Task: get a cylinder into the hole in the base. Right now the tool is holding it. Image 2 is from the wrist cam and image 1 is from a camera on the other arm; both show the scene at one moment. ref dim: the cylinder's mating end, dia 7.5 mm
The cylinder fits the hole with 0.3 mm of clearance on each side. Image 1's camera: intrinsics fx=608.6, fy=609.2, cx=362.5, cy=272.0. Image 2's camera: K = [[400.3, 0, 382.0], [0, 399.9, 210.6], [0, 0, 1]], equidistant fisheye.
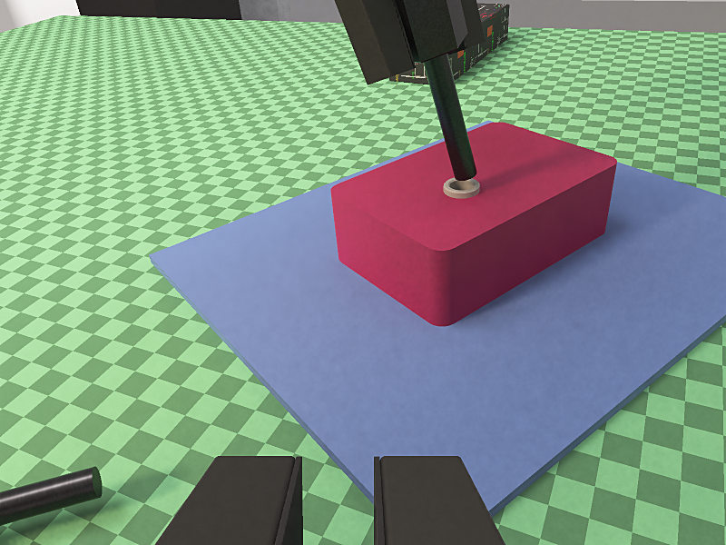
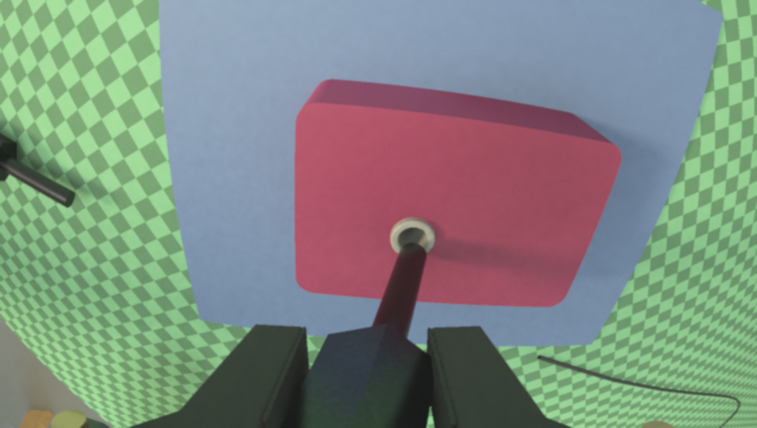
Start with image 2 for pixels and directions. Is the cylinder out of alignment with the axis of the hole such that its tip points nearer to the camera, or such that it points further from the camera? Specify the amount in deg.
10 degrees further
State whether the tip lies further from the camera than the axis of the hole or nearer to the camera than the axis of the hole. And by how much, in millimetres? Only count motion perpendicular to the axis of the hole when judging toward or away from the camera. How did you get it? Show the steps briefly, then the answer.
Image 2: tip at (412, 255), hole at (412, 240)
Image 1: tip at (465, 174), hole at (461, 184)
Let g be the gap along the axis, d the offset away from image 2's camera, and s the offset to the right in image 2
s ≈ -0.4 mm
In image 2 it looks 3.9 mm out along the axis: 0.57 g + 0.82 d = 3.9
In image 1 it looks 3.1 mm out along the axis: 0.9 g - 0.23 d + 0.38 s = 3.1
Solving: g = 4.1 mm, d = 1.9 mm
Answer: 1.9 mm further
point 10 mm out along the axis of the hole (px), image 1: (462, 156)
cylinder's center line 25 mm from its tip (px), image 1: (447, 105)
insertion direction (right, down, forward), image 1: [0.08, 0.82, 0.56]
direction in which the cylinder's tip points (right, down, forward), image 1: [0.32, 0.76, 0.56]
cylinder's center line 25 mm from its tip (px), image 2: (396, 309)
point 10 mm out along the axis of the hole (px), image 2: (415, 263)
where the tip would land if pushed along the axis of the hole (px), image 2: (411, 246)
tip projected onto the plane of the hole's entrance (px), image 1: (465, 185)
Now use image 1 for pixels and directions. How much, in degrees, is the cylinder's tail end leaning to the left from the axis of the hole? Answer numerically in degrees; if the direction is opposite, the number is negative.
14
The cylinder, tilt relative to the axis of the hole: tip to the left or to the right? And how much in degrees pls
14 degrees right
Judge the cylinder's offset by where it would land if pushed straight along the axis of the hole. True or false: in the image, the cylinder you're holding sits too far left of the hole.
False
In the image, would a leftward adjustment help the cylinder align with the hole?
Yes
